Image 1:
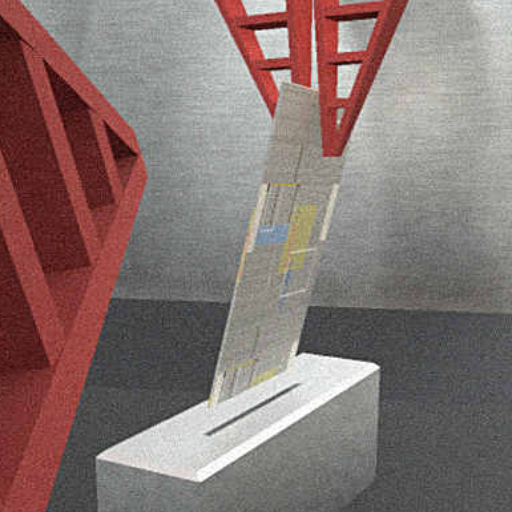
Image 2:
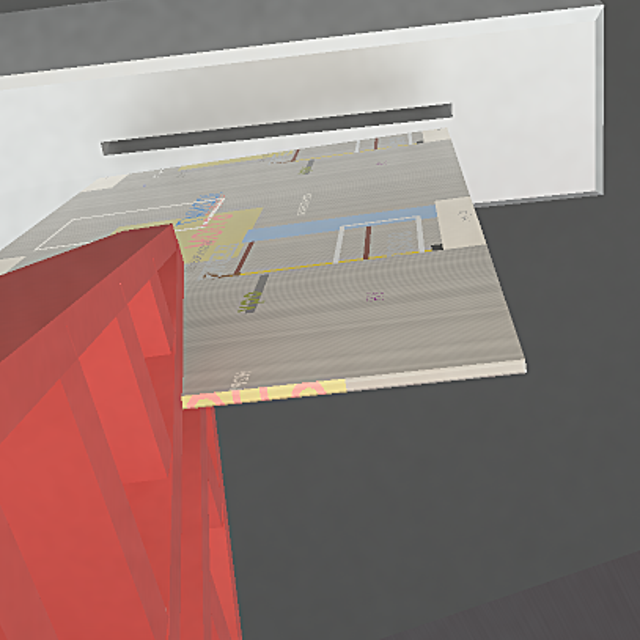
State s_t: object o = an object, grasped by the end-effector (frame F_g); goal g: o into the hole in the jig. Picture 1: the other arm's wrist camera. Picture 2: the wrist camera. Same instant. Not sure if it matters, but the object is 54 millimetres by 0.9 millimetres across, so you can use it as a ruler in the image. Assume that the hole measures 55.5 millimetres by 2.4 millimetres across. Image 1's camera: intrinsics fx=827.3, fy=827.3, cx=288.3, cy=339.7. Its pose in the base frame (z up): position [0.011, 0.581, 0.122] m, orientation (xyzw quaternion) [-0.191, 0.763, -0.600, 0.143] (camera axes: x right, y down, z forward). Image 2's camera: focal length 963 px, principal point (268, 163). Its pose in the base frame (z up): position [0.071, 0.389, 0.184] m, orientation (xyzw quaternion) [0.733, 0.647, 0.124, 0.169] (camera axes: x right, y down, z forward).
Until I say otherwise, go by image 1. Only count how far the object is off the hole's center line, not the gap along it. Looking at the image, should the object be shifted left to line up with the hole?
No

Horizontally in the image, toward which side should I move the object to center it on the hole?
The right.

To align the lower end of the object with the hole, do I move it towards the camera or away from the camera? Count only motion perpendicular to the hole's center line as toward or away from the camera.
Towards

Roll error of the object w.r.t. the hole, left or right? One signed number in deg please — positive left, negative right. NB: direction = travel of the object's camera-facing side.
-3

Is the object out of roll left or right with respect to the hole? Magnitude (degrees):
Right, 3°

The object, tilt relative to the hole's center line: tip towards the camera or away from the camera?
Away

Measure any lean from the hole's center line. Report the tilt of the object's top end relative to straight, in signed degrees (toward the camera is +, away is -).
+4°

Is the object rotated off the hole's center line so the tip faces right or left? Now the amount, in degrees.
Left, 13°

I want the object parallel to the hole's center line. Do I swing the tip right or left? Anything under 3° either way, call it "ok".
Right
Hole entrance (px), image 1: (257, 406)
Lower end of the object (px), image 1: (253, 385)
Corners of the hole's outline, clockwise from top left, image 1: (202, 434), (296, 382), (302, 384), (209, 436)
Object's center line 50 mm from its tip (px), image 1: (293, 222)
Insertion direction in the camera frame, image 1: [-0.01, 0.97, 0.24]
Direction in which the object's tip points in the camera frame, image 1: [-0.24, 0.93, 0.28]
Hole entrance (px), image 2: (274, 129)
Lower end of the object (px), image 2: (268, 156)
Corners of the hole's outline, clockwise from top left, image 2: (100, 142), (451, 103), (452, 117), (103, 155)
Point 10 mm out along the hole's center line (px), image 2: (272, 155)
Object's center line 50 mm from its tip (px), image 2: (207, 251)
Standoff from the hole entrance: 6 mm
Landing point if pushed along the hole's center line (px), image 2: (270, 140)
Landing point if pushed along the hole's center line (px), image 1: (253, 405)

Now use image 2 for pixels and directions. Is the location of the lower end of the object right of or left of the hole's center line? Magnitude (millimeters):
0 mm
